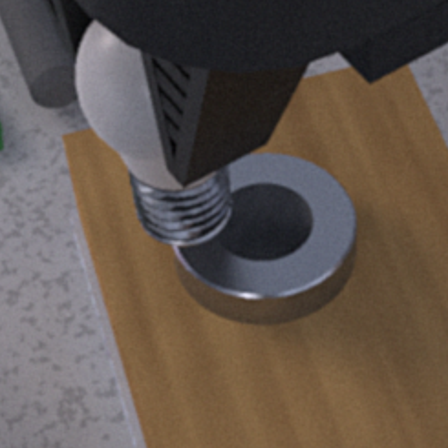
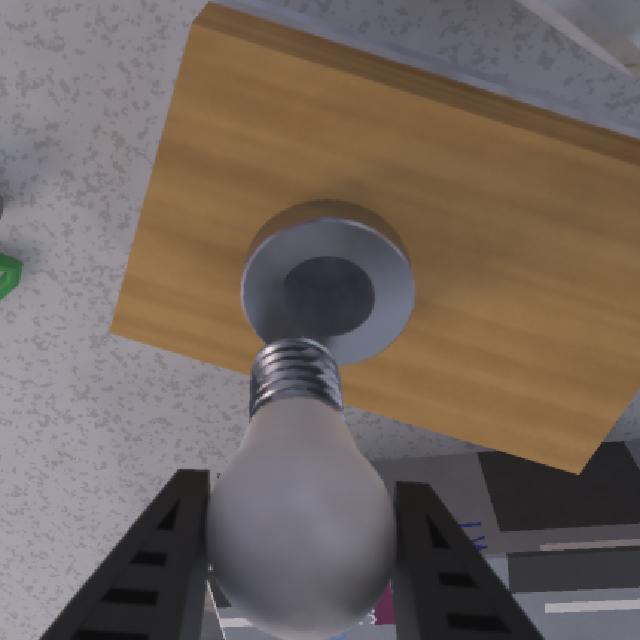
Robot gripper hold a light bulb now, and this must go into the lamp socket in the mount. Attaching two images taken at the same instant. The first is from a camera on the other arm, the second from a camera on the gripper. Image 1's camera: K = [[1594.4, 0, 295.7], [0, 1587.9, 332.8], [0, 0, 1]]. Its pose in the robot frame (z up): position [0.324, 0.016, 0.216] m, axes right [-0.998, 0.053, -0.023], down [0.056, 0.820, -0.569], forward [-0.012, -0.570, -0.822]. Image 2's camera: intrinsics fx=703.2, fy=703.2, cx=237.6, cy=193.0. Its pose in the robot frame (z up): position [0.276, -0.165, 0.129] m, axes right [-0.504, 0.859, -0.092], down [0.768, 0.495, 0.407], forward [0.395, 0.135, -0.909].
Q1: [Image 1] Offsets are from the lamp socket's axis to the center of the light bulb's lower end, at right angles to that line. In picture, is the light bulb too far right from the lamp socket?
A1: No
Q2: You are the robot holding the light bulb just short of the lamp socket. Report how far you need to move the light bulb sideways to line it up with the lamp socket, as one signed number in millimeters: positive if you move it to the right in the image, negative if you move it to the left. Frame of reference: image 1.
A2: +11.1 mm
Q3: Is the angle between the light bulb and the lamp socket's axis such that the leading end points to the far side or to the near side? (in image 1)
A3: far side
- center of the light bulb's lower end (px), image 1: [184, 209]
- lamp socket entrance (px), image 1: [263, 221]
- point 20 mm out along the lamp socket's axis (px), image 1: [257, 129]
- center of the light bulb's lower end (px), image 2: [294, 369]
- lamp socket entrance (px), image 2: [327, 297]
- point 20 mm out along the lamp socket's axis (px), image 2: [330, 380]
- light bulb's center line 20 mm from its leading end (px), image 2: [298, 471]
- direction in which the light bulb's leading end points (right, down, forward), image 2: [0.05, -0.44, 0.90]
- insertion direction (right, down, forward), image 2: [0.09, -0.41, 0.91]
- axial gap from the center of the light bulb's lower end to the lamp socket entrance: 5.2 mm
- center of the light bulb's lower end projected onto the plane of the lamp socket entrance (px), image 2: [295, 349]
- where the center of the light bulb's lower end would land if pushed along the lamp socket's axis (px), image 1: [187, 232]
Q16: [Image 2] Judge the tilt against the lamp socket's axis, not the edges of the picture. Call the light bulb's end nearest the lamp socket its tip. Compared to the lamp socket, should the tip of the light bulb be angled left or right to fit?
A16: Right.
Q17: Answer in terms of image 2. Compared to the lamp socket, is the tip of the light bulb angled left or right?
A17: Left.
